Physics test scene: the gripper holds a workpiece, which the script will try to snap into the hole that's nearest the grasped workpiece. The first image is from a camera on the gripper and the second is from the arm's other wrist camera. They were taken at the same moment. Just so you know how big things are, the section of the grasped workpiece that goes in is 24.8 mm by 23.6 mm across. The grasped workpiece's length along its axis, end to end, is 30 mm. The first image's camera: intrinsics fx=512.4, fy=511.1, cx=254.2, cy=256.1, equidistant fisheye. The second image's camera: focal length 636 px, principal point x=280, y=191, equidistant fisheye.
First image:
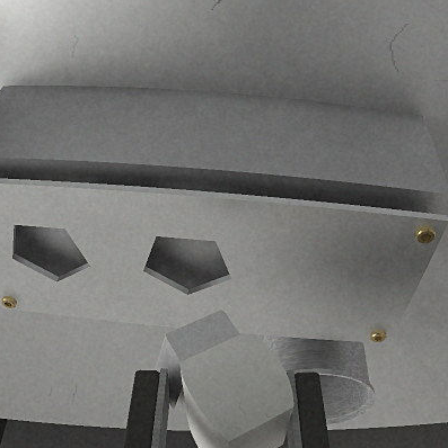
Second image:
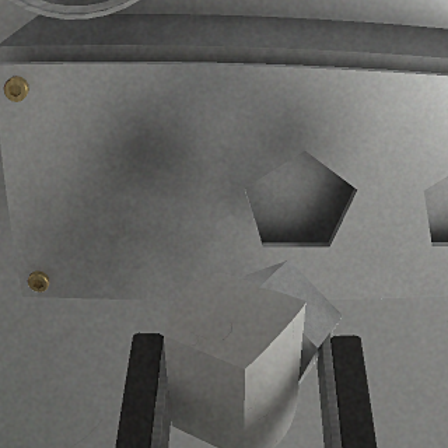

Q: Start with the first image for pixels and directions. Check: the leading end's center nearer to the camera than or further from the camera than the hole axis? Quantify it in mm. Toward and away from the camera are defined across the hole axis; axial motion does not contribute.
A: 8.4 mm nearer
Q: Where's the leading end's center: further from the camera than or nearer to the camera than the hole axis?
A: Nearer
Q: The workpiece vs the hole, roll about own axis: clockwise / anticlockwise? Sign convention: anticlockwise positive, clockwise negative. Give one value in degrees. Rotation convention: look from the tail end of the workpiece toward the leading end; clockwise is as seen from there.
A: 1
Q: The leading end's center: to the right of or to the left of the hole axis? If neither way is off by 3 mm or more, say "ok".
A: Right
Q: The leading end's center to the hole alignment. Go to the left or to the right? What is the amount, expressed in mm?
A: 5.6 mm left
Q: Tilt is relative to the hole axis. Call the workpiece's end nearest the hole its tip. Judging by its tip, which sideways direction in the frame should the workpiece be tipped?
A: Right
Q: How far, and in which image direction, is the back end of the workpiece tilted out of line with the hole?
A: 34° to the right
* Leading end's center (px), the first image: x=195, y=344
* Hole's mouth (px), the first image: x=186, y=265
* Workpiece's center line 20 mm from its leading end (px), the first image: x=235, y=407
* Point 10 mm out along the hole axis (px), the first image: x=182, y=291
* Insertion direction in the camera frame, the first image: [0.05, -0.74, 0.67]
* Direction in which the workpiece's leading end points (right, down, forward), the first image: [-0.52, -0.65, 0.55]
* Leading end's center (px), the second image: x=286, y=310
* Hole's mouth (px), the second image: x=300, y=205
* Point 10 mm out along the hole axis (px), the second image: x=306, y=225
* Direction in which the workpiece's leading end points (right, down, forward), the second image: [0.47, -0.37, 0.80]
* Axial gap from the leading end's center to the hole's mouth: 32.2 mm
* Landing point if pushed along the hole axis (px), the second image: x=272, y=233
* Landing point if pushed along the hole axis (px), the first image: x=208, y=250
